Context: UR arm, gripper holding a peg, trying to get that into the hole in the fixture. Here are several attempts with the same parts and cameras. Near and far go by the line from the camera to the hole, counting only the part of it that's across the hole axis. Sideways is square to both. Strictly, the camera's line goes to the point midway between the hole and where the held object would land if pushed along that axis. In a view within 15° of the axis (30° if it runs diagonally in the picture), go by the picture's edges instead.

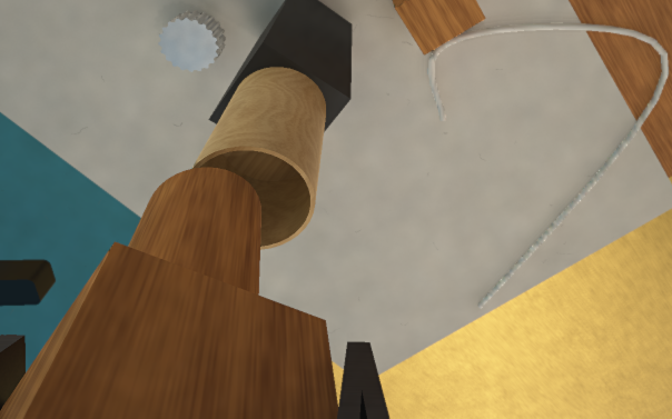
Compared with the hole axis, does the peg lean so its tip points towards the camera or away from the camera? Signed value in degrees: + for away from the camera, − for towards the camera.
10
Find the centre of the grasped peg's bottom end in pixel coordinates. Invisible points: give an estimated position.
(206,212)
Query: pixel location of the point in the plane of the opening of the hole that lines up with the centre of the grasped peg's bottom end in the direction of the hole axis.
(211,201)

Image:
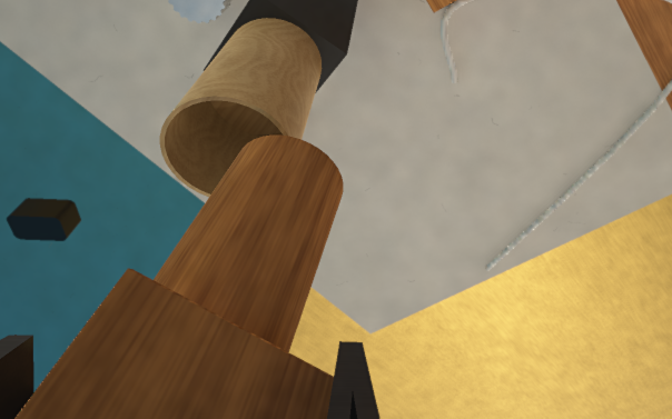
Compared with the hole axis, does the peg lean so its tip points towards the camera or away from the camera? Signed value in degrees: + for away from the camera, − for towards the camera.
-7
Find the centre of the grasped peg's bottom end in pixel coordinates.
(291,174)
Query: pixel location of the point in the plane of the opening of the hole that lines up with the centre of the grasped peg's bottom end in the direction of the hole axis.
(297,156)

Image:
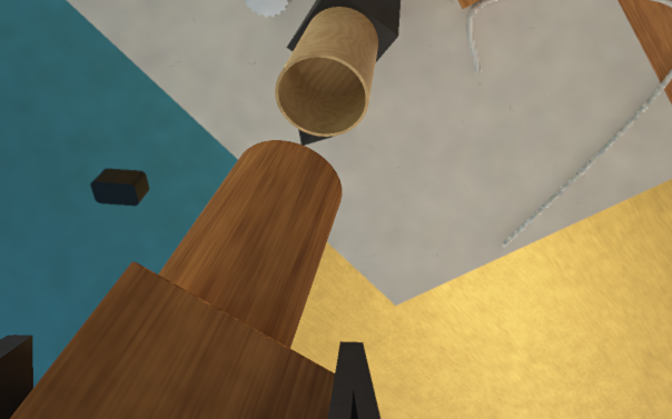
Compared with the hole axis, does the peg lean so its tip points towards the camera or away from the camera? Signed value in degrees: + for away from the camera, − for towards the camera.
-4
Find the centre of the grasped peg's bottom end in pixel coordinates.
(290,180)
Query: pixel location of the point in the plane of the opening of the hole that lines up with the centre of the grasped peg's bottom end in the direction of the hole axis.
(326,82)

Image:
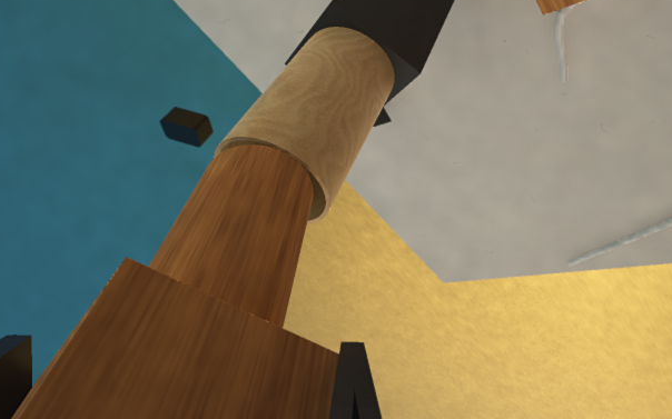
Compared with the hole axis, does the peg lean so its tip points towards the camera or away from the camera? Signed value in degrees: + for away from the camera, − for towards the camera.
20
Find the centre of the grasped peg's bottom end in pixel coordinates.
(260,185)
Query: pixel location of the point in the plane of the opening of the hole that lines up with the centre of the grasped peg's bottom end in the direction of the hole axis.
(270,171)

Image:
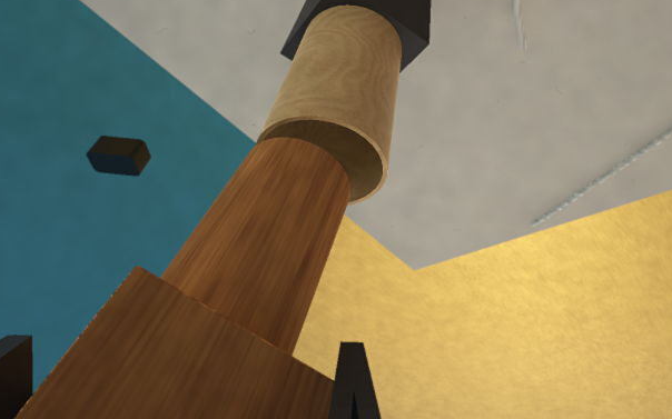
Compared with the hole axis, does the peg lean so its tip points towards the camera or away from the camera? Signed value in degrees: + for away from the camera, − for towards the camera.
5
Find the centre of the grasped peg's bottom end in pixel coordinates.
(299,177)
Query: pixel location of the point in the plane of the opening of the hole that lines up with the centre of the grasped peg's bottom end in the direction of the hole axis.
(303,163)

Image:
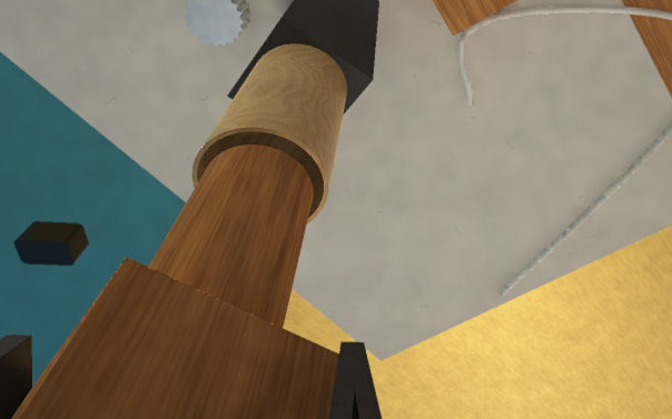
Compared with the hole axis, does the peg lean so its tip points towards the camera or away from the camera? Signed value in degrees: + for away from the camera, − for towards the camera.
0
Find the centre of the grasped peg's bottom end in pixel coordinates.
(260,185)
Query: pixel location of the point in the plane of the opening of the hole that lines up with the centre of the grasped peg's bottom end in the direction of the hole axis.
(261,184)

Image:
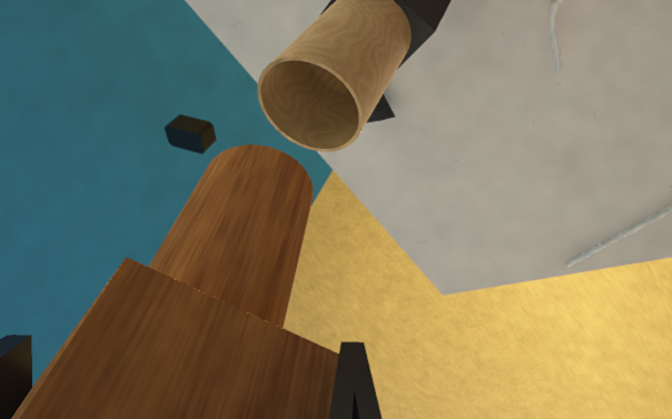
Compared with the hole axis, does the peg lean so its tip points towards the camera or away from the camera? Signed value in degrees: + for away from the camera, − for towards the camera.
15
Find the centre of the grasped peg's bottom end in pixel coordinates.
(260,185)
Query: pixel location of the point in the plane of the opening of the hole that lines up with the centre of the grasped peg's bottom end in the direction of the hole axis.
(310,119)
